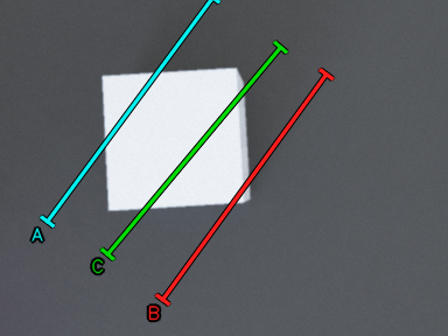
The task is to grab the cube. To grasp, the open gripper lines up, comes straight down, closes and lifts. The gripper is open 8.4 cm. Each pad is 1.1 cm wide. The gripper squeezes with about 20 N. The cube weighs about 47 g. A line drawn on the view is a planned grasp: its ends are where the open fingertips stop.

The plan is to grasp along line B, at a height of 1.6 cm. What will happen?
It slips out as the fingers close.
